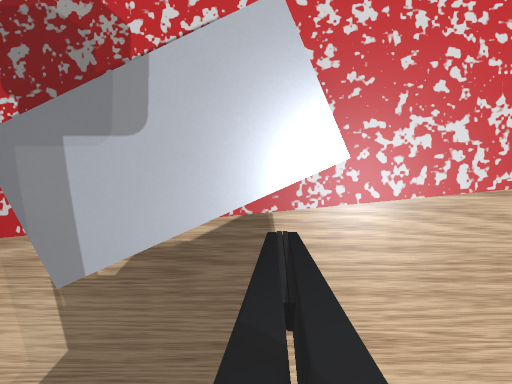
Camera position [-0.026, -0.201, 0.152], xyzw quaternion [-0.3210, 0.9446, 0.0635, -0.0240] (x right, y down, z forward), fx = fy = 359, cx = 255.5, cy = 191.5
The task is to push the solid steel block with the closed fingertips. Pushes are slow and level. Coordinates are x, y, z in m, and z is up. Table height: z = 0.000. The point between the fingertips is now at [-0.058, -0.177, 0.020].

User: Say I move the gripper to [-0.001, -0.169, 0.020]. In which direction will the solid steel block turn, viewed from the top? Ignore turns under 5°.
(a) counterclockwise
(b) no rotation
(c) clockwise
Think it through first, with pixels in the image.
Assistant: The push goes from [281, 245] to [146, 170].
In the image, it goes mostly left.
The center of mass is at [183, 146]. Projected to the push's height, it's at [188, 146].
The push's line passes below the center of mass.
Pushing left, below the center of mass, turns it clockwise.
Answer: c
